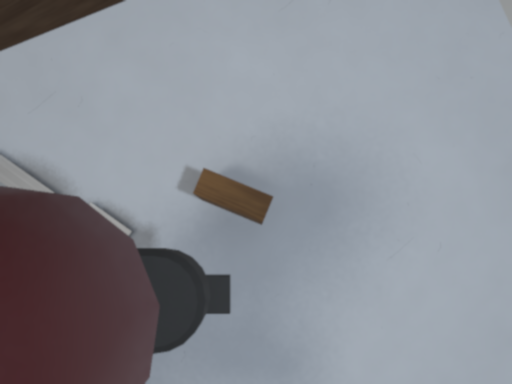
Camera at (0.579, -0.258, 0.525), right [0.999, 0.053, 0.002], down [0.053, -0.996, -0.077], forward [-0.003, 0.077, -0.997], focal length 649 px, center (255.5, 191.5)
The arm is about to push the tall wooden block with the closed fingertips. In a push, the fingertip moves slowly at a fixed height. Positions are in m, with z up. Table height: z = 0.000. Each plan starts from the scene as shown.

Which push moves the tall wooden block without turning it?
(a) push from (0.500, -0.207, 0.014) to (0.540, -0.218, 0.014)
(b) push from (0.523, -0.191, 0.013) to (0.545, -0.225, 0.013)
(a)

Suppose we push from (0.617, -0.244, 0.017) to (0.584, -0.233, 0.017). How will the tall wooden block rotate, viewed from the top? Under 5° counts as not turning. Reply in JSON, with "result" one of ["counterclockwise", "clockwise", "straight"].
{"result": "straight"}
